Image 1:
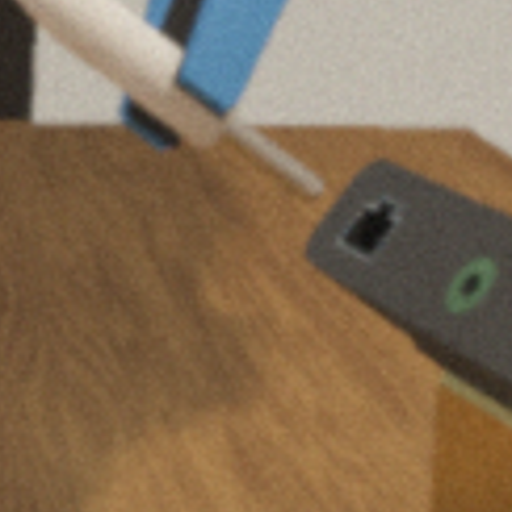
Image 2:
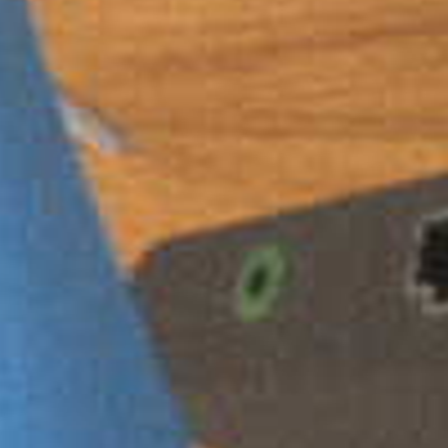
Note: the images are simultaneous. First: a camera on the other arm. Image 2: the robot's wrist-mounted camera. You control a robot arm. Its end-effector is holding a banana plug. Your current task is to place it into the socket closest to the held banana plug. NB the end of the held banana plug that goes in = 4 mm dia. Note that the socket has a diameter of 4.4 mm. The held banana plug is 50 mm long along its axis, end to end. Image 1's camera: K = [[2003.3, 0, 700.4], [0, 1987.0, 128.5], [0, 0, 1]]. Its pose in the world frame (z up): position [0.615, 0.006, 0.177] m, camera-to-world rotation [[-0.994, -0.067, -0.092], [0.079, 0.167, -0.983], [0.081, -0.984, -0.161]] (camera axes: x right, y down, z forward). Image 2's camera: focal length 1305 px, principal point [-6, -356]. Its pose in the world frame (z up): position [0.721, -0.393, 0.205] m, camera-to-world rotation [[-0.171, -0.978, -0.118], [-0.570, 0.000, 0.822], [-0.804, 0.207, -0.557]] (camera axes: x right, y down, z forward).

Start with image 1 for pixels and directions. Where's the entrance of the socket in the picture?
[470, 285]

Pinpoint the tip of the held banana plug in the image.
[316, 194]

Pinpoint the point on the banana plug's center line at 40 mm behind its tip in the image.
[90, 24]

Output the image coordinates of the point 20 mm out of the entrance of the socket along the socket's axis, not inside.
[374, 209]

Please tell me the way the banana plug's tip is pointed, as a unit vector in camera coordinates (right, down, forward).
[0.64, 0.58, 0.51]

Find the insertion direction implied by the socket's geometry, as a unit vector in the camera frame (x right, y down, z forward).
[0.61, 0.58, 0.54]

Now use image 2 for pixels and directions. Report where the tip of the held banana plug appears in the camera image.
[124, 145]

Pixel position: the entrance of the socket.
[258, 281]

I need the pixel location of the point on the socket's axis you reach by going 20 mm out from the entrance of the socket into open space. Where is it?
[125, 199]

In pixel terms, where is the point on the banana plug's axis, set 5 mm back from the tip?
[90, 123]

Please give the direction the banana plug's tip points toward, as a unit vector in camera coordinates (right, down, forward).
[0.80, 0.58, 0.13]

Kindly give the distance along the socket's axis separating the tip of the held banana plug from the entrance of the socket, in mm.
25 mm

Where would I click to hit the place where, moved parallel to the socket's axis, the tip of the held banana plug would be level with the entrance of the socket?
[295, 253]

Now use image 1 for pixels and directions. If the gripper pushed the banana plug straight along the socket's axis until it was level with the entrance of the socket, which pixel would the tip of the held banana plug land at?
[438, 290]

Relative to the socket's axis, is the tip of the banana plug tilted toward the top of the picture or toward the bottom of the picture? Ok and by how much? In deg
Up, 1.0°

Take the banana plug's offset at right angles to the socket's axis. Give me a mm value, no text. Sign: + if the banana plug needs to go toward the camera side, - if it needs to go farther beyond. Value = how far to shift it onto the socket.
6

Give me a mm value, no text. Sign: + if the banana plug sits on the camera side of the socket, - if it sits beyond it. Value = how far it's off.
-6
